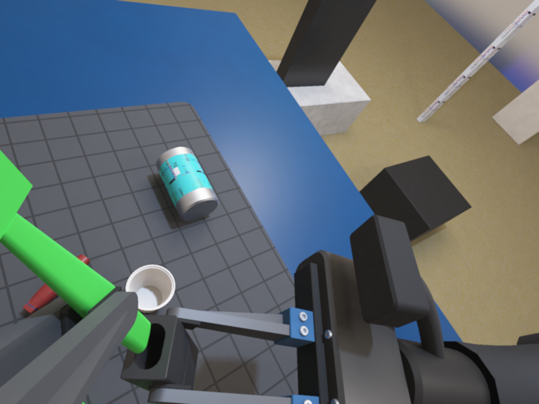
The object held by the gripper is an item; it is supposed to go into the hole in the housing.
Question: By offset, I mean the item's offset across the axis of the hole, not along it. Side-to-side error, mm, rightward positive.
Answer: -0.9 mm

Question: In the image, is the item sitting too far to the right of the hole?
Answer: No

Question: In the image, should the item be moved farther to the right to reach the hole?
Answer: Yes

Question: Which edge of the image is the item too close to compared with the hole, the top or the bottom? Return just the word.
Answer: top

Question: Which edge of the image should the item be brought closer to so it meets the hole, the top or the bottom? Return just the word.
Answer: bottom
